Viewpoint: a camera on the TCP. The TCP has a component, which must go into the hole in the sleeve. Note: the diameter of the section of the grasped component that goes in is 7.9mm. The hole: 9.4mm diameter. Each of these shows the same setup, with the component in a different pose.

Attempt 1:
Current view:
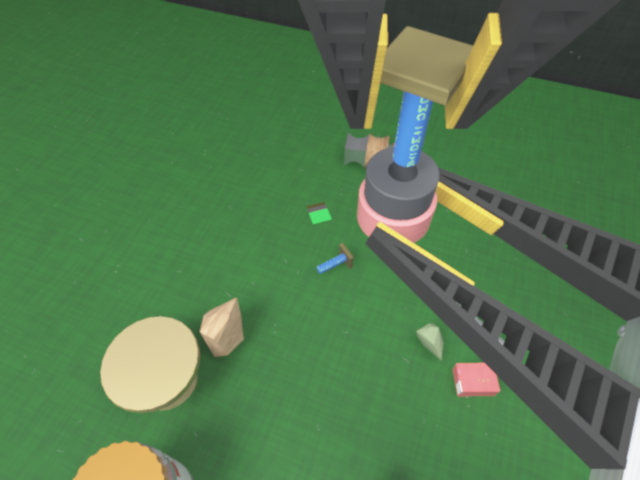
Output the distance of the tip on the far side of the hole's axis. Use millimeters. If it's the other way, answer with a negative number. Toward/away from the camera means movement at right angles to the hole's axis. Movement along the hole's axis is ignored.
-0.3
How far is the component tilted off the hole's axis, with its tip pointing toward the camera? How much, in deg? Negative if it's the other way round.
-0.1
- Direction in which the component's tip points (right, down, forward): [0.02, 0.57, 0.82]

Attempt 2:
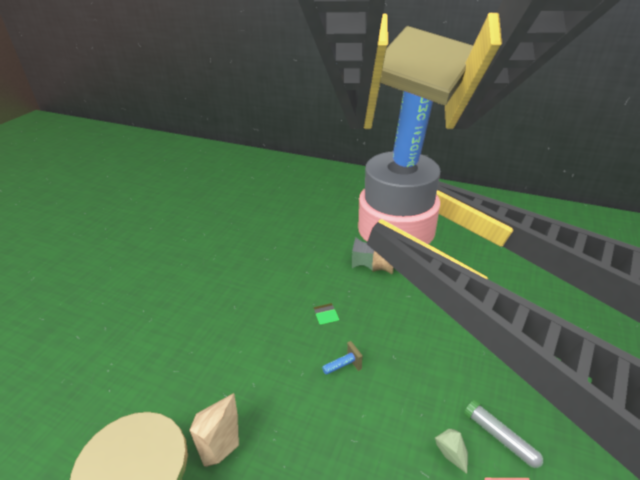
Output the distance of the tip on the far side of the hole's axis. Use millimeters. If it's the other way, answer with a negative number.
-1.5
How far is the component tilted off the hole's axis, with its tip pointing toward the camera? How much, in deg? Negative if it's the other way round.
-17.9
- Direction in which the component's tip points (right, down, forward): [0.02, 0.57, 0.82]

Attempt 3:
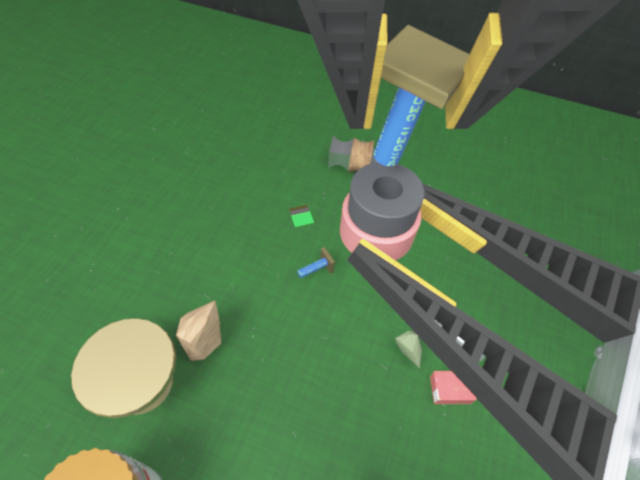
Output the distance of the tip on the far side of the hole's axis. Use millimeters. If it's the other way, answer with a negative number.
5.5
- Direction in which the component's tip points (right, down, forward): [-0.16, 0.56, 0.82]

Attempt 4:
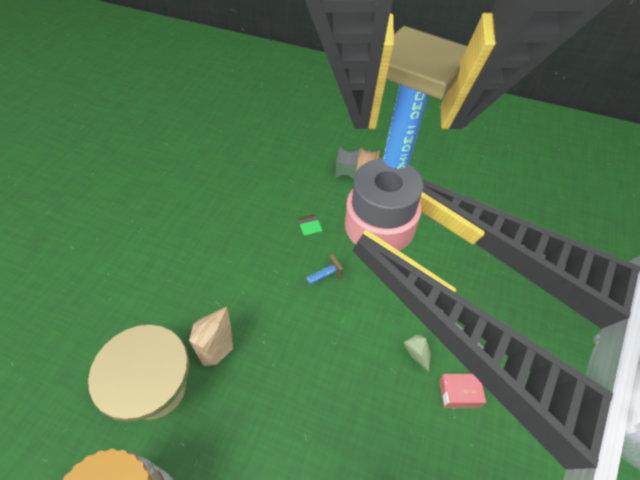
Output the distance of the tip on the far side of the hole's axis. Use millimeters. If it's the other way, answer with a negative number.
-3.5
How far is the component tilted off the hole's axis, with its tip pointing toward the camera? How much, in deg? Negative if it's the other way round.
3.0
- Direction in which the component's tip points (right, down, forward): [-0.05, 0.63, 0.78]

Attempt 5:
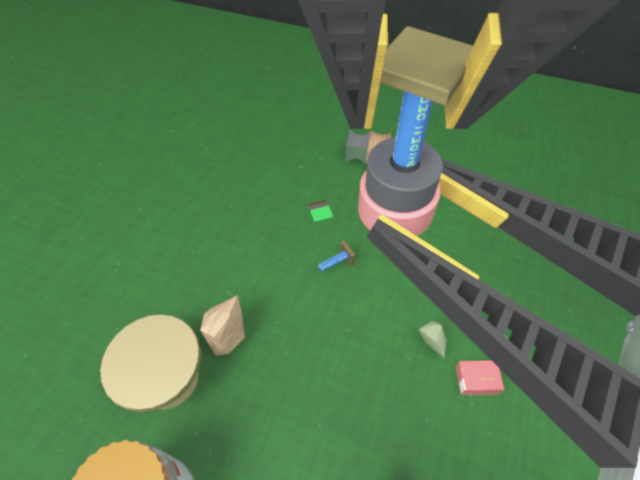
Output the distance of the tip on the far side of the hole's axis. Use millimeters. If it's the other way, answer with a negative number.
0.0
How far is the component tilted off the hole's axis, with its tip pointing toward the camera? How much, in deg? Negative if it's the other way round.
0.0
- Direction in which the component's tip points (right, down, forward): [0.02, 0.57, 0.82]

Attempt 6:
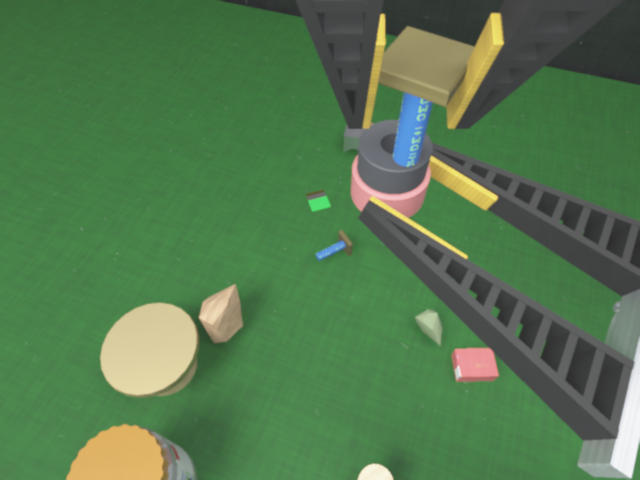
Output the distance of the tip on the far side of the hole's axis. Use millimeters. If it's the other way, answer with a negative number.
-5.4
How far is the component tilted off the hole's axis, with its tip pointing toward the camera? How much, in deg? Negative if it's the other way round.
0.0
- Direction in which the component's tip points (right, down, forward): [0.02, 0.56, 0.83]
